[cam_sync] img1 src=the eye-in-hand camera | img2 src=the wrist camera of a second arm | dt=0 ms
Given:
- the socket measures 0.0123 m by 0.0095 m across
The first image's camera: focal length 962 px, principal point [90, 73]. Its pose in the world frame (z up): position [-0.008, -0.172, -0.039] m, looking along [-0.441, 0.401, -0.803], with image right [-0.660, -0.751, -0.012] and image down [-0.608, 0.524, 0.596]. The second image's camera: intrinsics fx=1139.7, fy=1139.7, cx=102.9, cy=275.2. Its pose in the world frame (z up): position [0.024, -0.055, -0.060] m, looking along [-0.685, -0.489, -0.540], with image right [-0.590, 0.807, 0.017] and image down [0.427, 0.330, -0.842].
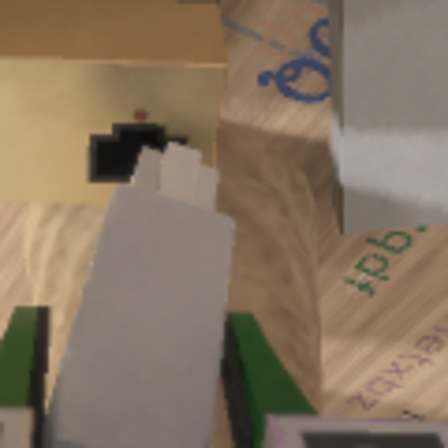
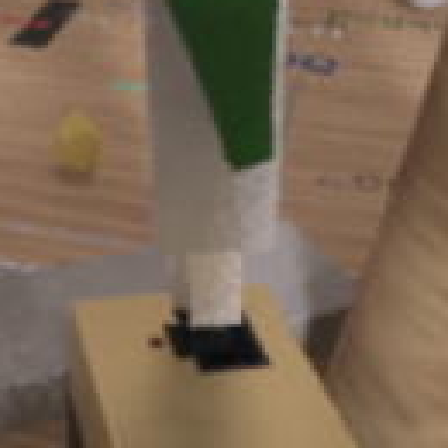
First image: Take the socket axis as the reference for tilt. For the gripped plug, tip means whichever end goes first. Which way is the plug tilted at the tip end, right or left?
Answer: Right
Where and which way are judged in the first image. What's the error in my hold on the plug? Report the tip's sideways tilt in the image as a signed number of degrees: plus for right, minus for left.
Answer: 9.6°
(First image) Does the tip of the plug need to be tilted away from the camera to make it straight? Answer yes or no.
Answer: no
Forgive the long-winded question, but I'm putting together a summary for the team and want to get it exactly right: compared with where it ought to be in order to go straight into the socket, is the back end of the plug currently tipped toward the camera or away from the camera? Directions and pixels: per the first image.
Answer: Toward
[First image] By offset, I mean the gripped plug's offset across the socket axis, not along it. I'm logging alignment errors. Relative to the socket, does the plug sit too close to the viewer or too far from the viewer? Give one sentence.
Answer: It sits too far from the viewer.
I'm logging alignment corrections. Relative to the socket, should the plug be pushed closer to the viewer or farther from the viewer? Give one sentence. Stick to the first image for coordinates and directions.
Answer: It should be pushed closer to the viewer.
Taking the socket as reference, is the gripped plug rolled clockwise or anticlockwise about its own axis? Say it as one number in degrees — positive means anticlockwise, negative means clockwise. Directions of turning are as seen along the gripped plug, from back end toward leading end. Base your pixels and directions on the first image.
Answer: -11.2
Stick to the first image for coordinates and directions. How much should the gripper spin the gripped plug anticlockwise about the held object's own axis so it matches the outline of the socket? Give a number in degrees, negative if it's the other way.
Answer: +11.2
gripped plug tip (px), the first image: [174, 174]
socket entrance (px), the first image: [136, 159]
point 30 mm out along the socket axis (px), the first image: [143, 319]
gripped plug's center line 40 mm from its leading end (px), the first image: [134, 377]
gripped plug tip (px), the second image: [212, 295]
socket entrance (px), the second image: [220, 337]
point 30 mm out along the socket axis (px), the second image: [239, 129]
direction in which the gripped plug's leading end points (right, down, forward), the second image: [0.07, 0.71, 0.70]
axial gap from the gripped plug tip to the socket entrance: 2.9 mm
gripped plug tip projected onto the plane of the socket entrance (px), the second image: [210, 313]
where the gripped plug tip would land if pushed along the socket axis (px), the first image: [173, 161]
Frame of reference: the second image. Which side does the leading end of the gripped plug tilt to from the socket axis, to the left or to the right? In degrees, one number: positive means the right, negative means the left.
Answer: +3.5
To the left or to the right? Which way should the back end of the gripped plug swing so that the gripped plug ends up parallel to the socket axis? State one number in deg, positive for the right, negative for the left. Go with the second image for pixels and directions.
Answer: +3.5
